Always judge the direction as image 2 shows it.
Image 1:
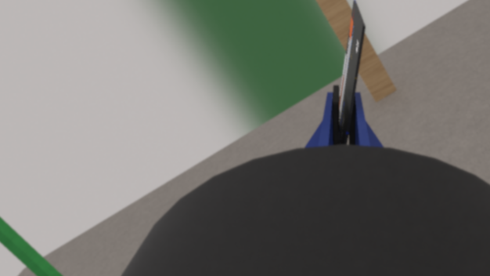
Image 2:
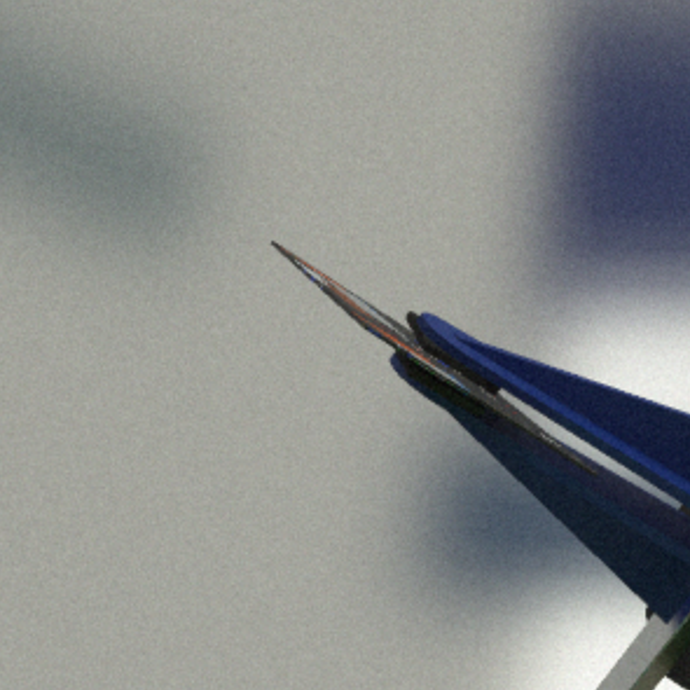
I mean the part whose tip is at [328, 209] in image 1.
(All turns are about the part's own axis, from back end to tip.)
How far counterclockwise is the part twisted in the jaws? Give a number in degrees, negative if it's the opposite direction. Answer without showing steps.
-2

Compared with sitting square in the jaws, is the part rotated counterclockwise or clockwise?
clockwise
